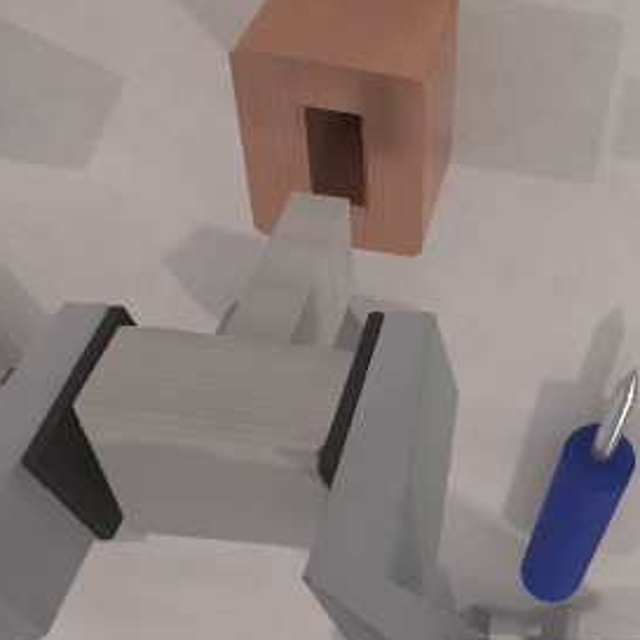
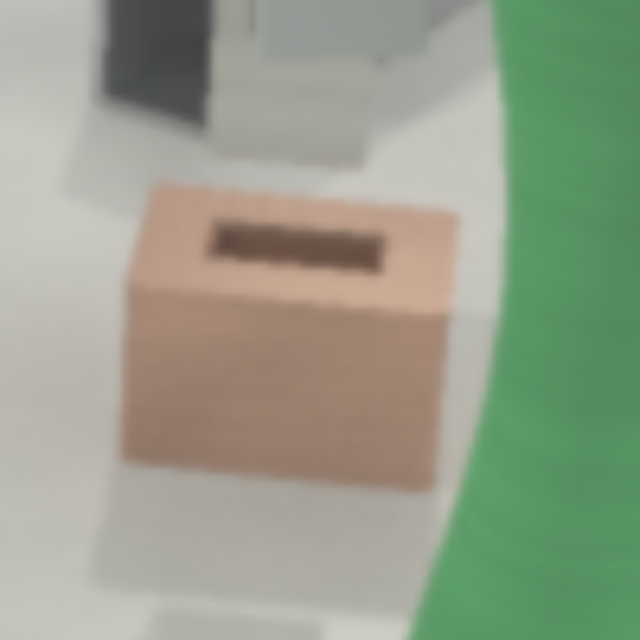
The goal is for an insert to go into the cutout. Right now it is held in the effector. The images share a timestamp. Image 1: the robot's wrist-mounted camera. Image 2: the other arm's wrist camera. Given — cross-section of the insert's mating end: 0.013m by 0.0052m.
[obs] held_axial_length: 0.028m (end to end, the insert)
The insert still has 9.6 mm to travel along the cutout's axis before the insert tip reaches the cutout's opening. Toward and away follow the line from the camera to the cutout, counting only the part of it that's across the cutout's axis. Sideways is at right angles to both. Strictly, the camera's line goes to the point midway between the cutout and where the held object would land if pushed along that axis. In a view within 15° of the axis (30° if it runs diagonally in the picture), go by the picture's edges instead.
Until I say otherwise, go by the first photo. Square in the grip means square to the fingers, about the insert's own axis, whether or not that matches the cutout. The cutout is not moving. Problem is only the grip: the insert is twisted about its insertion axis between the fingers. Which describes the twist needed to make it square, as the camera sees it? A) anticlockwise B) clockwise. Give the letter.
A
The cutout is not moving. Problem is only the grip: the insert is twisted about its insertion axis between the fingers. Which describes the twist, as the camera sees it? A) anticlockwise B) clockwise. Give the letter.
B
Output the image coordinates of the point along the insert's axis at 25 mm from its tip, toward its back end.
(234, 456)
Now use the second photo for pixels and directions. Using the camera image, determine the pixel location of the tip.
(287, 153)
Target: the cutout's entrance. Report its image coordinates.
(296, 246)
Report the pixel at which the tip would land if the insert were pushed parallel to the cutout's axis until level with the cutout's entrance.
(280, 256)
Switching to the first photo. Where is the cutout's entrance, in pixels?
(334, 162)
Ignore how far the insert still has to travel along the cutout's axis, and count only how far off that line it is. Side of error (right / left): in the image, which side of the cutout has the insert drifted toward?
Right
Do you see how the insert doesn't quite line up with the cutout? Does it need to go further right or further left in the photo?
It needs to go further left.
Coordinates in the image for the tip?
(327, 236)
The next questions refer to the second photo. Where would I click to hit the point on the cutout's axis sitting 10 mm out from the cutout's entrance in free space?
(304, 139)
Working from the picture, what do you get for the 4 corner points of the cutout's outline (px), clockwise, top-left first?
(219, 223), (380, 238), (375, 270), (212, 254)
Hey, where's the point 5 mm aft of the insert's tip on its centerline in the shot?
(291, 98)
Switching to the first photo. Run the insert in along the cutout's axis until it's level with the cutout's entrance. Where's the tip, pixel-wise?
(354, 173)
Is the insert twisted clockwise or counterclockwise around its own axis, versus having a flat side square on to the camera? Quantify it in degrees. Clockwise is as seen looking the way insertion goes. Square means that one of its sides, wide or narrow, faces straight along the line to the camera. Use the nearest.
Counterclockwise, 18 deg
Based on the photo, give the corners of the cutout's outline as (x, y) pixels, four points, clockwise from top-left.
(301, 109), (360, 119), (363, 211), (310, 202)
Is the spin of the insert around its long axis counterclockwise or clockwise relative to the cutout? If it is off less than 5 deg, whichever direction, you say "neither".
neither
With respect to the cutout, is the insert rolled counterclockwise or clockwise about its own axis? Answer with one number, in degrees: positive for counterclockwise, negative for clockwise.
1
